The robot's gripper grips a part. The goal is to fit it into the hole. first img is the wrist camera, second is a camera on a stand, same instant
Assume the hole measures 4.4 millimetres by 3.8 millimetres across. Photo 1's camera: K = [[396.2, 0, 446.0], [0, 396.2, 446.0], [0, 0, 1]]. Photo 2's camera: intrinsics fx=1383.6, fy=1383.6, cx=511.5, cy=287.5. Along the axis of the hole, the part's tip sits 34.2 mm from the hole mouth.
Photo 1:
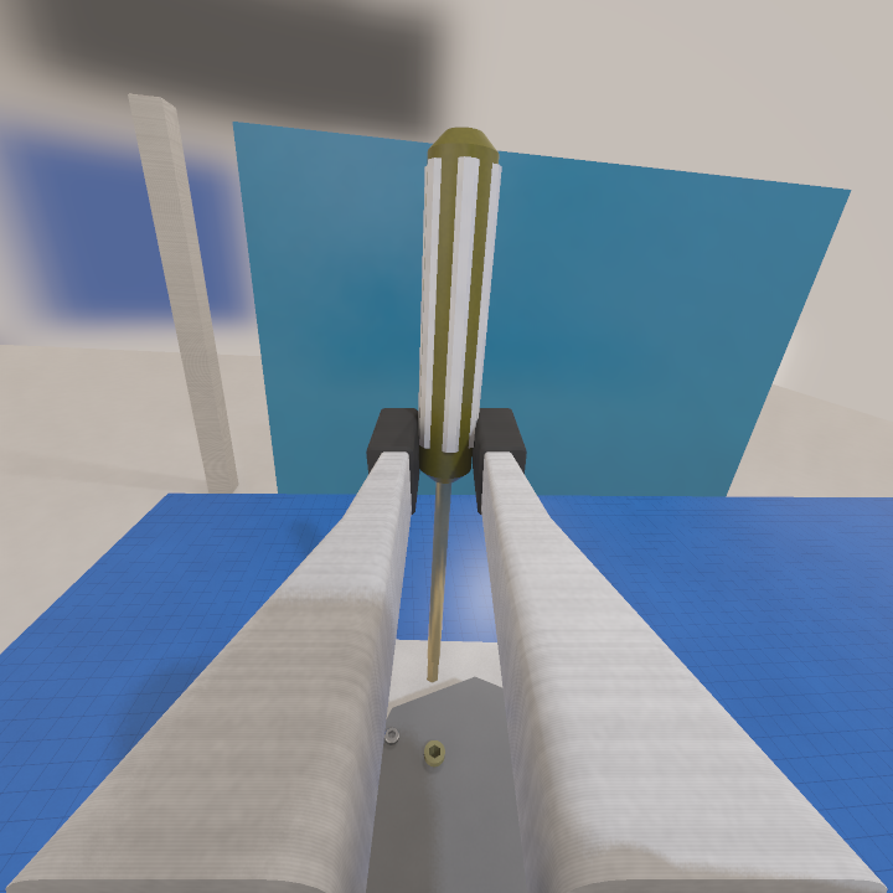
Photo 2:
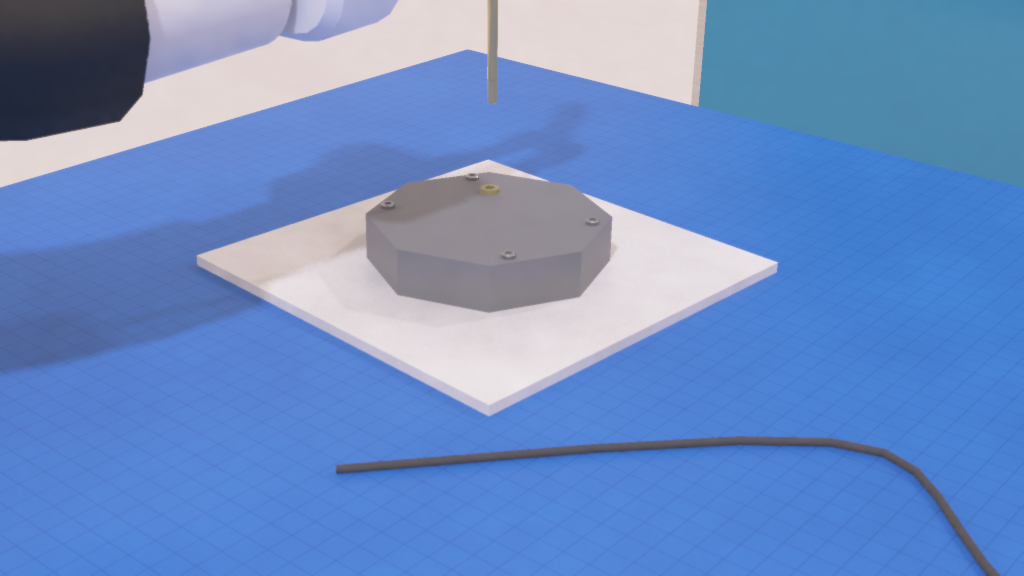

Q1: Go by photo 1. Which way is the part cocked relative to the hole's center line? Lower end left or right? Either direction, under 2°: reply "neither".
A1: neither
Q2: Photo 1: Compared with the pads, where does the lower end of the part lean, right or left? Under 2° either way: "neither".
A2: Left
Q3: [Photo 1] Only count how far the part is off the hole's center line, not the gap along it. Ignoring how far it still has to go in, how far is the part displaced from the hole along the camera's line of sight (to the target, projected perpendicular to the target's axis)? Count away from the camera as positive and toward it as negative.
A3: +3.1 mm
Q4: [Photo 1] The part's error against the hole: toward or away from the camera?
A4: Away
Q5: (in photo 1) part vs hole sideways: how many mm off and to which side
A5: 2.9 mm, left
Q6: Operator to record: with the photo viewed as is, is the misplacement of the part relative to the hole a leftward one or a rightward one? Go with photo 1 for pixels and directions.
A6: Leftward
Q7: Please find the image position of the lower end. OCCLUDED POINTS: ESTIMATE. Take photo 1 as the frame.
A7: [432, 677]
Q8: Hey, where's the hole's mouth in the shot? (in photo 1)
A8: [434, 751]
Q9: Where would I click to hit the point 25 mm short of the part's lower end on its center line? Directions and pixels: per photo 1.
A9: [435, 622]
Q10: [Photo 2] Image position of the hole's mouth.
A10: [489, 187]
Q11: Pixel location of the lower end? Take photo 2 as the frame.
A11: [492, 103]
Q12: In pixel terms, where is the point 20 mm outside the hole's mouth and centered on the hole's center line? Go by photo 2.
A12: [490, 140]
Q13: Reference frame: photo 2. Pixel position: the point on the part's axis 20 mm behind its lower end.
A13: [492, 53]
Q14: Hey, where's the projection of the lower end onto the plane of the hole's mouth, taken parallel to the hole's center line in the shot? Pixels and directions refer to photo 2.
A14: [491, 183]
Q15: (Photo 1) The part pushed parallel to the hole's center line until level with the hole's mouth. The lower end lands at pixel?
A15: [427, 741]
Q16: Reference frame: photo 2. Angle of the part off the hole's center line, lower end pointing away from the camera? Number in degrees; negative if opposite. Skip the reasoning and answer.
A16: 0
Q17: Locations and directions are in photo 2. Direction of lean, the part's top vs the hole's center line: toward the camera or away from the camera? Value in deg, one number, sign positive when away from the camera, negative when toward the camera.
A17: 0
